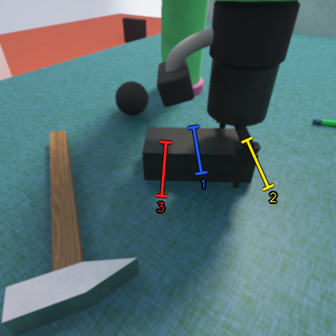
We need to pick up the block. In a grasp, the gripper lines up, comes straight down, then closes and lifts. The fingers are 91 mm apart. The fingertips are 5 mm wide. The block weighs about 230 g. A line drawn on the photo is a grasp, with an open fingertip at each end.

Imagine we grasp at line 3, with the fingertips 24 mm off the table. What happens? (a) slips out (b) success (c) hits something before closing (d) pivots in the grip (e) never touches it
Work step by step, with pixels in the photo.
Open fingertips: (161, 195) and (166, 142)
Way in: a finger hits the block at (167, 131).
Answer: c
